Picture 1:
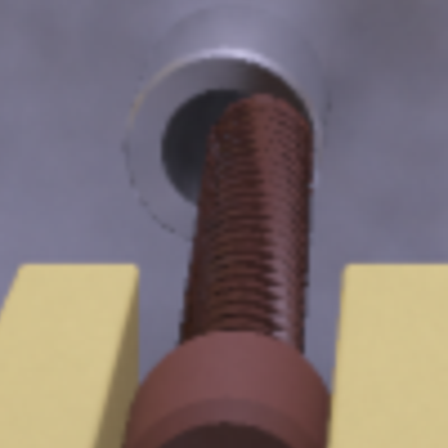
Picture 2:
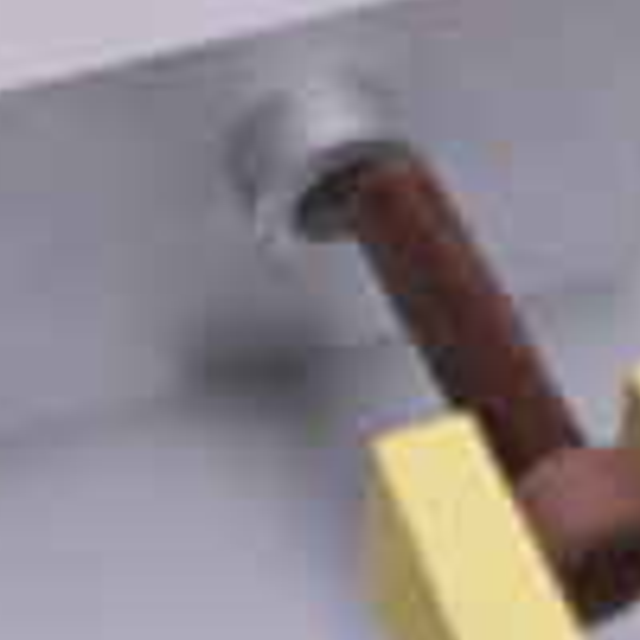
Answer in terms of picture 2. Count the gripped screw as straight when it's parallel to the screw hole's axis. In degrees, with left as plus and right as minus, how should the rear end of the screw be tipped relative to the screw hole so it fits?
+1.8°

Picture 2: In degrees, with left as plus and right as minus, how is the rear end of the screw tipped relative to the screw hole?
-1.8°

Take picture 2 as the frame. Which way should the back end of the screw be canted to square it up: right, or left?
It should be canted left.

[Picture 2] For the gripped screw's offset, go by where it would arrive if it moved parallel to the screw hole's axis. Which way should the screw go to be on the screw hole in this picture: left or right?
left

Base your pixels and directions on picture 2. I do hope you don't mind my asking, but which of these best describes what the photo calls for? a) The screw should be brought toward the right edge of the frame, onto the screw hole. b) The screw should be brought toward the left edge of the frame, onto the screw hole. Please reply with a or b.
b

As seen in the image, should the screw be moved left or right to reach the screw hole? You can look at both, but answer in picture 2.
Left
